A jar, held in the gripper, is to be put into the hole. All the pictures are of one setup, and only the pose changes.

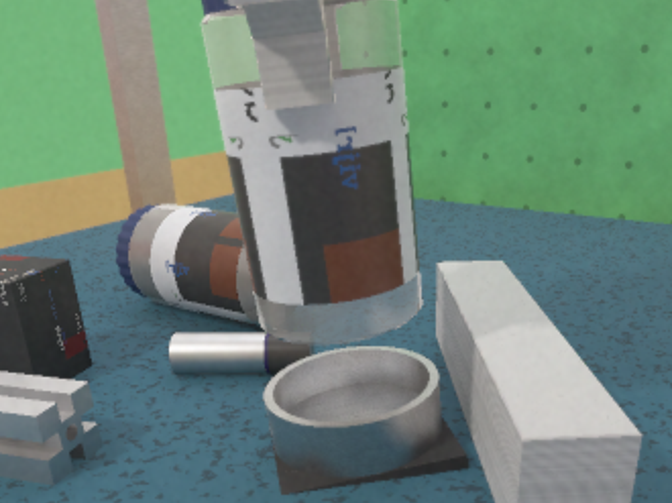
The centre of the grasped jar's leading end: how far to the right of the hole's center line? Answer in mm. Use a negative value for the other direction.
0.0

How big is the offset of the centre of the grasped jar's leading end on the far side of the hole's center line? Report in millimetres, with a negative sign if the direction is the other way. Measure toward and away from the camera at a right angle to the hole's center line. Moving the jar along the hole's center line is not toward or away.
0.0

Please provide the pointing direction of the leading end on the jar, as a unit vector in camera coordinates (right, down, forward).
[0.11, 0.88, 0.45]

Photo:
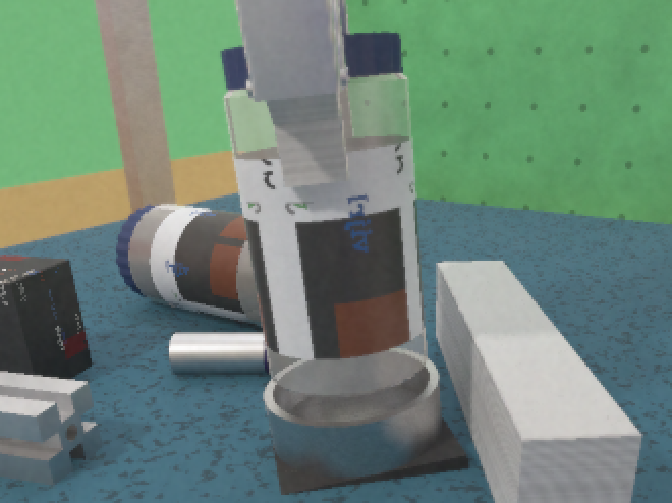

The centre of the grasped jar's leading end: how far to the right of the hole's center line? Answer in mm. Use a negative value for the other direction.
0.2

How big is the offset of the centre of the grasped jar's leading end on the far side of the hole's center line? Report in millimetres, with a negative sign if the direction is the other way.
0.0

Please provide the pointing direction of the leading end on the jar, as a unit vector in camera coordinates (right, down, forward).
[0.09, 0.91, 0.41]
